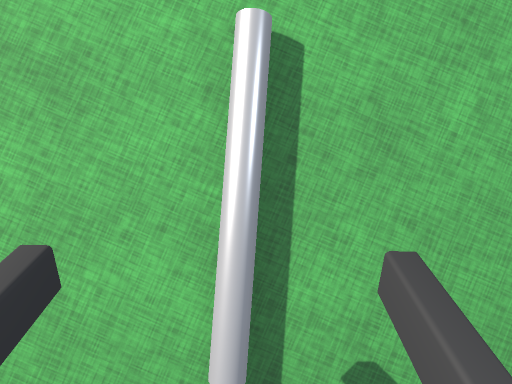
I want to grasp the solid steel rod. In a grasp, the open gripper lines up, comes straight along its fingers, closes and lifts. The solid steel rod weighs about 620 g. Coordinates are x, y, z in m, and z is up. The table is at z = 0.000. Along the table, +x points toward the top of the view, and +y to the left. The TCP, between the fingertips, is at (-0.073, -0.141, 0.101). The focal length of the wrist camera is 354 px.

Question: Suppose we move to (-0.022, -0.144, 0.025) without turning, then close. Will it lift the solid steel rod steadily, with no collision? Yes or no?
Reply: No
